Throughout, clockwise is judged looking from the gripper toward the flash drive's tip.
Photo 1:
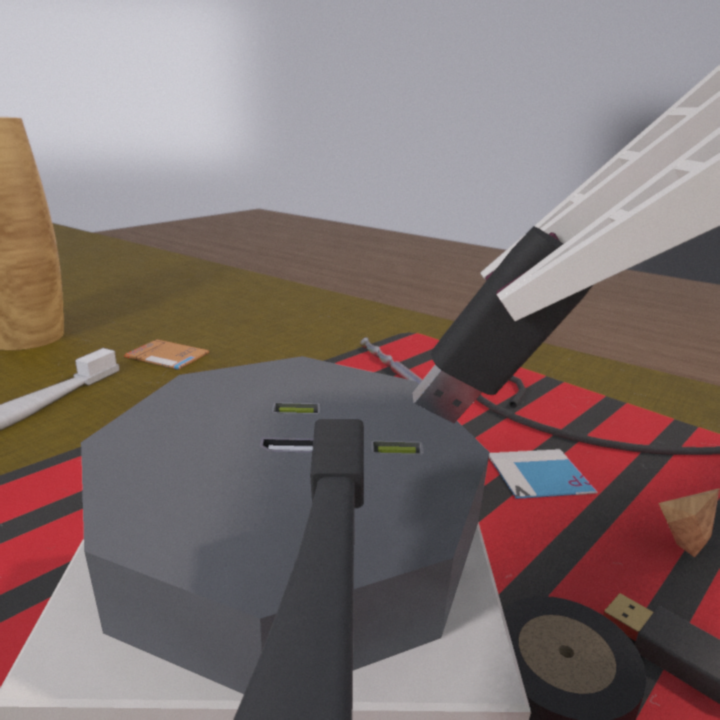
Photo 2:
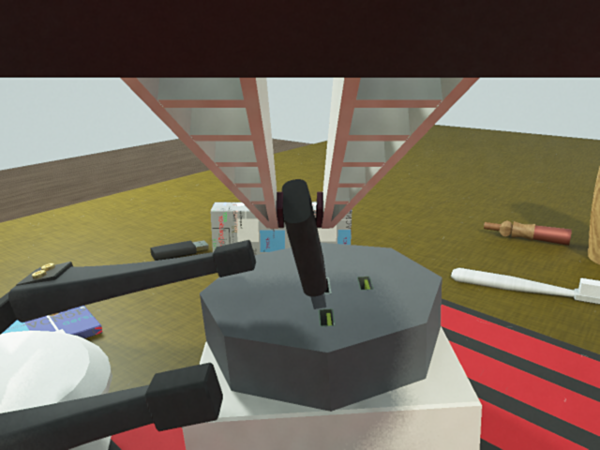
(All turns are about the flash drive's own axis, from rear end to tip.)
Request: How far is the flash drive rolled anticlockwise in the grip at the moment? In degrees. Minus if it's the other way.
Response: 4
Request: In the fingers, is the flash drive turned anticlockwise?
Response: yes
